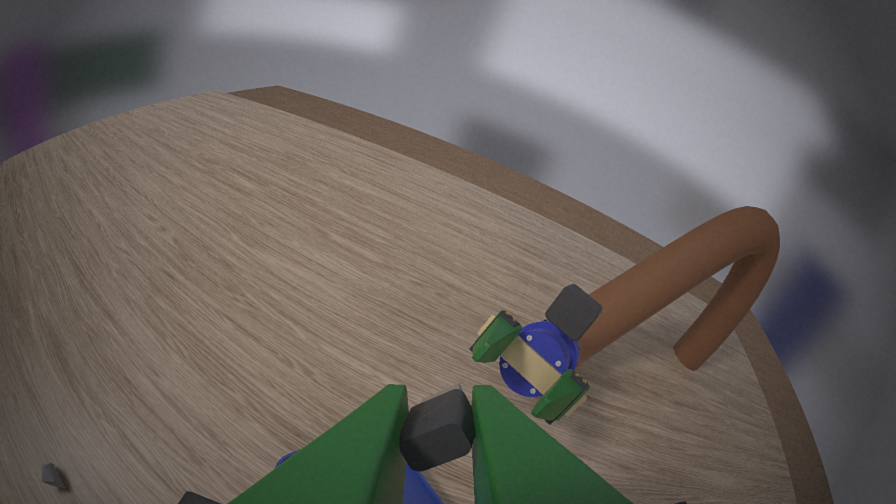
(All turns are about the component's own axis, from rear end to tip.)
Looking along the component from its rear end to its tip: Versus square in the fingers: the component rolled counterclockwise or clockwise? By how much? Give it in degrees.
26 deg counterclockwise
